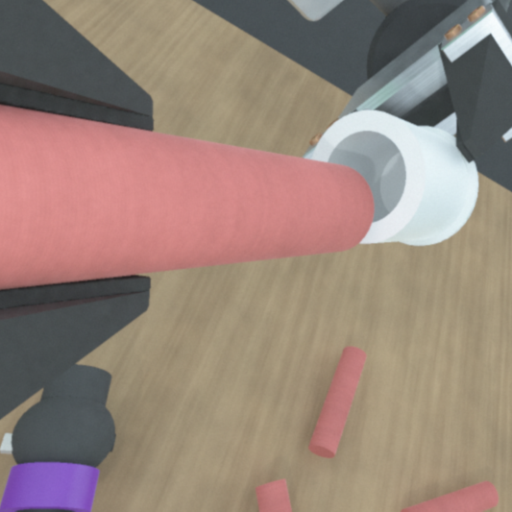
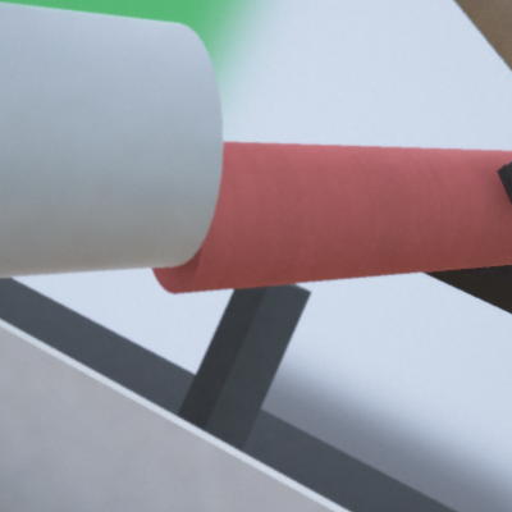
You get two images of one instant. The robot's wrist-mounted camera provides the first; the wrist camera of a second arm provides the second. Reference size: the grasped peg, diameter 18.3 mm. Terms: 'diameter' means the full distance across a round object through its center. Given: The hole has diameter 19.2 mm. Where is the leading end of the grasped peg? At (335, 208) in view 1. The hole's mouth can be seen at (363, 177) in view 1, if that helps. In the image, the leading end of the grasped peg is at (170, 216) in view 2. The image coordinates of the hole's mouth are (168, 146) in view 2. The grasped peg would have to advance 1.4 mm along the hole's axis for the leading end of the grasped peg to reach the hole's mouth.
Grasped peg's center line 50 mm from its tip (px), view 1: (129, 202)
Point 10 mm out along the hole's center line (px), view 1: (338, 173)
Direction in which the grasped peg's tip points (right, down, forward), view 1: [0.45, -0.06, 0.89]
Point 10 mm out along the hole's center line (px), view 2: (245, 147)
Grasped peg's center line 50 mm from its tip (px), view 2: (469, 208)
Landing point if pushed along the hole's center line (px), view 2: (159, 217)
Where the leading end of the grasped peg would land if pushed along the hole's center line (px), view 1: (338, 208)
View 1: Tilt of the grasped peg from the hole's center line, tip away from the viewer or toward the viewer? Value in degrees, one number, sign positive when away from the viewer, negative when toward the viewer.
0
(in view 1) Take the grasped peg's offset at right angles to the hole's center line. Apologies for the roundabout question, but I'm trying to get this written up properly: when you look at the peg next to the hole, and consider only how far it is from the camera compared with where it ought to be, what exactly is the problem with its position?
It's too far from the camera
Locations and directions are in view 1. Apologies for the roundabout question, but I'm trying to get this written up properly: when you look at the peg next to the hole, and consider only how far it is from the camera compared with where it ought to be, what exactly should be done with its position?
Move it closer to the camera
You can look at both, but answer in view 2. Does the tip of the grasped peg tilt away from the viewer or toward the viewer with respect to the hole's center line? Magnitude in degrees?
Toward, 1 deg
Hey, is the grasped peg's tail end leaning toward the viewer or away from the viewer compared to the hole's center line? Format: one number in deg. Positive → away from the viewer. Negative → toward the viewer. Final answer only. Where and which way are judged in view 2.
1
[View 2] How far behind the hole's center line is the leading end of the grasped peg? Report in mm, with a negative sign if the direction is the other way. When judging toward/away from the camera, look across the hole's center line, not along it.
2.9
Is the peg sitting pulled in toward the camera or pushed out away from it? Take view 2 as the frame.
Pushed out away from the camera, 2.9 mm.
